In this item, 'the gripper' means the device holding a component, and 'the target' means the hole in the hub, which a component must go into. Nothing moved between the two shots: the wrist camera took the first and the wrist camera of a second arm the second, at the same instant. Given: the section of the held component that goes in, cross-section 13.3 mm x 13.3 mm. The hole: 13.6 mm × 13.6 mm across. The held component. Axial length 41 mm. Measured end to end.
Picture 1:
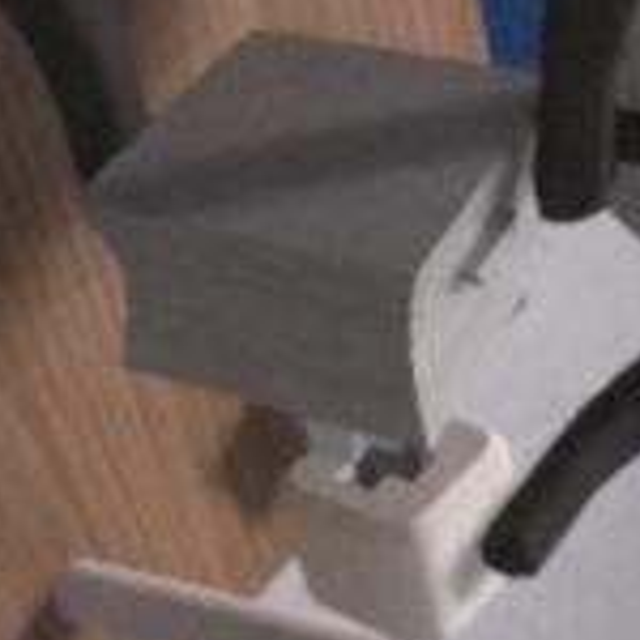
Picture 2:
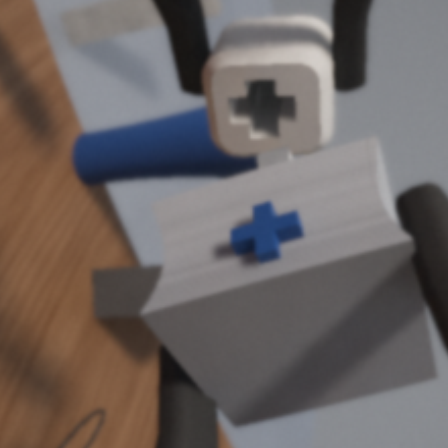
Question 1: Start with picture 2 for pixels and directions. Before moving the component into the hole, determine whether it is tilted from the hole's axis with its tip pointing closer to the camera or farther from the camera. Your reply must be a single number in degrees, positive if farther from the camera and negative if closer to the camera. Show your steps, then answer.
If it were straight, the component would be seen about 36° from end-on
It's seen about 38° from end-on
Its rear end leans 38 - 36 = 2° farther from the camera, so its tip points closer to the camera
Final answer: -2
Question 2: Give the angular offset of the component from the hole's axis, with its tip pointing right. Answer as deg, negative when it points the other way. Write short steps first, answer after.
Tip at [282, 174]
30 mm back along its center line: [298, 292]
If it were straight, that would be at [267, 286]
The difference has a component of 32.2 px right
At about 6.37 px/mm, that's 32.2 / 6.37 = 5.1 mm
Its rear end leans asin(5.1 / 30) = 10° that way, so its tip points left
Final answer: -10
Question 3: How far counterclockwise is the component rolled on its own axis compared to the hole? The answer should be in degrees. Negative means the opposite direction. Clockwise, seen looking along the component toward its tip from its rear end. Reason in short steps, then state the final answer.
Across its tip, its midline runs from [251, 183] to [314, 165]
Matched to the hole, that would run from [249, 178] to [315, 171]
So it's rolled about 13° counterclockwise
Final answer: 13
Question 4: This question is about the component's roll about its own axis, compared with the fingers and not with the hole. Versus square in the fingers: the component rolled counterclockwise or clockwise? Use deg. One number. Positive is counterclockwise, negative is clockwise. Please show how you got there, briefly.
Across its tip, its midline runs from [251, 183] to [314, 165]
Square in the fingers, that would run from [257, 191] to [308, 156]
So it's rolled about 22° clockwise
Final answer: -22
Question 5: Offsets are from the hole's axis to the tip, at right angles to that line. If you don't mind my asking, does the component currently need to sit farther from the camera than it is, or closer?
closer
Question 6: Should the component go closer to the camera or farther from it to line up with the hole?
Closer
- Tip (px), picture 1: [358, 422]
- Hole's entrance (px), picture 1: [385, 453]
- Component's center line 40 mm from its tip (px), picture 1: [322, 142]
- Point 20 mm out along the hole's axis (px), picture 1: [358, 328]
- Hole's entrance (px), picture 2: [262, 109]
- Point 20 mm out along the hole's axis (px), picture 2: [249, 164]
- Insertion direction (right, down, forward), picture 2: [0.00, -0.74, 0.67]
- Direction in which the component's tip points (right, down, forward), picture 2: [-0.16, -0.77, 0.62]
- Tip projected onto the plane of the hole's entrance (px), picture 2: [287, 140]
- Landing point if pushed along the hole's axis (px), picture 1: [375, 498]
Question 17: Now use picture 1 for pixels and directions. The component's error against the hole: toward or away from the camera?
Toward
